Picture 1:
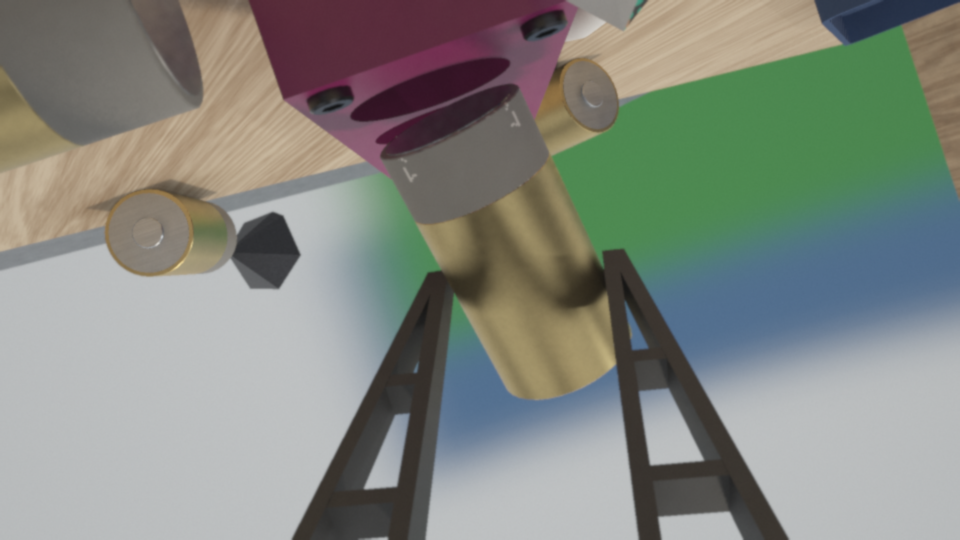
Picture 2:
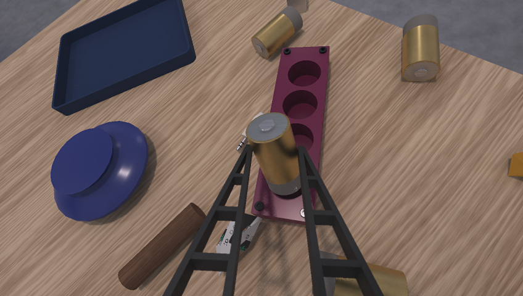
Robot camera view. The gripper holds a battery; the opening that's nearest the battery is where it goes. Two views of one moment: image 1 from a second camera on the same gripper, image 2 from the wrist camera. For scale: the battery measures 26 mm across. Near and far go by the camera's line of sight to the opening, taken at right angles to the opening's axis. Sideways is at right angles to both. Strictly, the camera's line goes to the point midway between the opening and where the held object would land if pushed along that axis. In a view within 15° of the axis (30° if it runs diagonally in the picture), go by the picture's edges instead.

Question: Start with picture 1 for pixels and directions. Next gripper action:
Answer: Swing the battery's tail end 8 degrees to the left and 20 degrees toward the viewer, pivoting on its leading end. Shift the battery 1.1 mm to the left and 2.3 mm away from the viewer. Then slide it straight in.
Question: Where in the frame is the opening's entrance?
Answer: (430, 91)
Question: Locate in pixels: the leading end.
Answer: (447, 119)
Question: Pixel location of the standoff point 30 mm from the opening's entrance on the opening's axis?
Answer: (488, 259)
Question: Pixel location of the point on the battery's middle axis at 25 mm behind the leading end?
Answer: (511, 244)
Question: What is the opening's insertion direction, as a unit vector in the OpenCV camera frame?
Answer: [-0.33, -0.94, -0.02]
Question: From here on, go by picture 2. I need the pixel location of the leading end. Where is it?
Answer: (286, 179)
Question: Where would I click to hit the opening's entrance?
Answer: (289, 179)
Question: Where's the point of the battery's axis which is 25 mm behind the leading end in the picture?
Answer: (277, 155)
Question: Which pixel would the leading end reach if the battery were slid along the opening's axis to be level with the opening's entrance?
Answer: (287, 182)
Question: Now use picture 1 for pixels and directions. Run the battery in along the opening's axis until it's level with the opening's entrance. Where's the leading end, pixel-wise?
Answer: (436, 86)
